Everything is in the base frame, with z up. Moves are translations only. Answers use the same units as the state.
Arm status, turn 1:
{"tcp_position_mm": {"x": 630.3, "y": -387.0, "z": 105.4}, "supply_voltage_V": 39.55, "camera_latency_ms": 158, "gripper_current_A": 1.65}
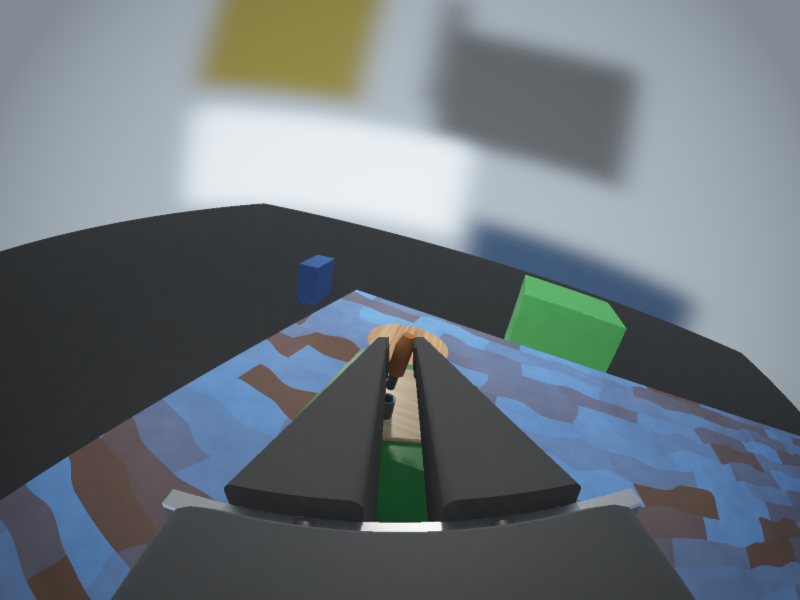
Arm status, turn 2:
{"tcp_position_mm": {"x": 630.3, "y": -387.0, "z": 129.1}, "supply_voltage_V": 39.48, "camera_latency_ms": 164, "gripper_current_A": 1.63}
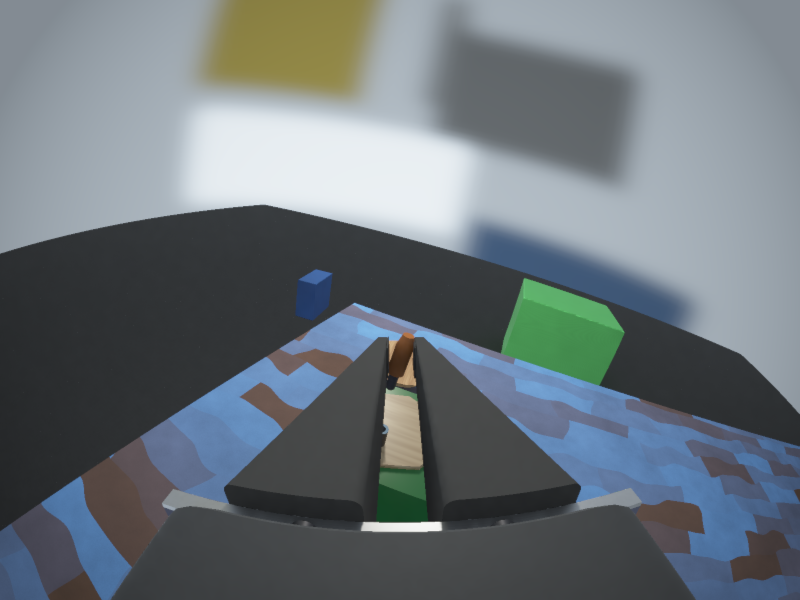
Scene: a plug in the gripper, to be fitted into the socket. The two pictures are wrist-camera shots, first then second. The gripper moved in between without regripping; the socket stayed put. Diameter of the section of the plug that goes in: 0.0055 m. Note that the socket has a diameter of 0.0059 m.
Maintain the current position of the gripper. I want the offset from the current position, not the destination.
{"x": 0.0, "y": 0.0, "z": 0.0}
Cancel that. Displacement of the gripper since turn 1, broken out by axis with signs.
{"x": 0.0, "y": 0.0, "z": 23.7}
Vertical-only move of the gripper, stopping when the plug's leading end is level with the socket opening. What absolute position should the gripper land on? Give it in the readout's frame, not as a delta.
{"x": 630.3, "y": -387.0, "z": 102.7}
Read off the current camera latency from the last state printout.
164 ms
